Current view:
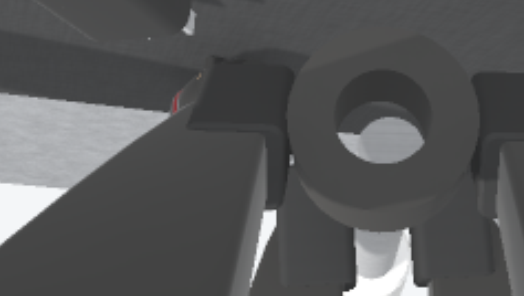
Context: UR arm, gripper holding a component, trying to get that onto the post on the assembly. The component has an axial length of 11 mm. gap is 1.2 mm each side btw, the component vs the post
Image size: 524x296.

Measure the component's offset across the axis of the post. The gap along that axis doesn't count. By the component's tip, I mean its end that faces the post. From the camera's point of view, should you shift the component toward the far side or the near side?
The far side
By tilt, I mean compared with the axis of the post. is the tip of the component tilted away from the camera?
yes
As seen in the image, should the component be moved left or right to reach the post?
Right
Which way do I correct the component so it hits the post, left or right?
right
